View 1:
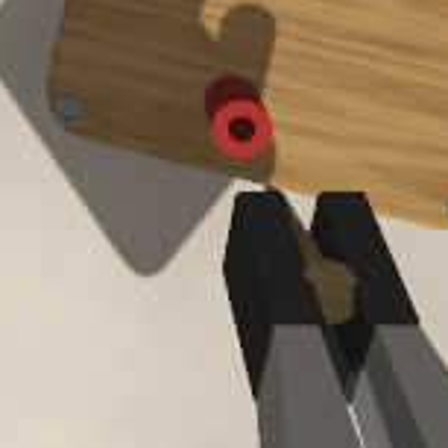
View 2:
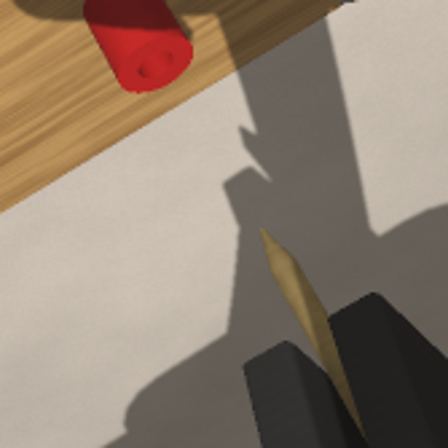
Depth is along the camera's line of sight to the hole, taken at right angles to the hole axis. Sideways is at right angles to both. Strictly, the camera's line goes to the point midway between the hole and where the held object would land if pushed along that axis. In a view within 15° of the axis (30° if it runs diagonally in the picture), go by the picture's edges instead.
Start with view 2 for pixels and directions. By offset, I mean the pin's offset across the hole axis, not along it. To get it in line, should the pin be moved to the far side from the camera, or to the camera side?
To the camera side, 2.1 mm.
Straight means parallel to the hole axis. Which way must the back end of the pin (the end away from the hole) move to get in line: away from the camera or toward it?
Toward it
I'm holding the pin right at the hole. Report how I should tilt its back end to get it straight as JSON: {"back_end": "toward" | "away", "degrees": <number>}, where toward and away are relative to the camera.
{"back_end": "toward", "degrees": 6}
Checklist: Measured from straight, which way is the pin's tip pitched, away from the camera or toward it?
The tip is pitched 6° toward the camera.
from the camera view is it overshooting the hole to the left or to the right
to the right
